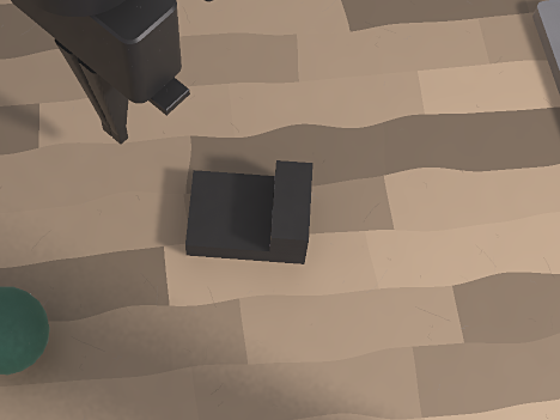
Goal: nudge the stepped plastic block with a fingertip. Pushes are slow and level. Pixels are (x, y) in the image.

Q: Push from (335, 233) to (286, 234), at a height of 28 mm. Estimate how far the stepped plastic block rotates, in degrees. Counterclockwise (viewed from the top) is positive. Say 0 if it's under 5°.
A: -18
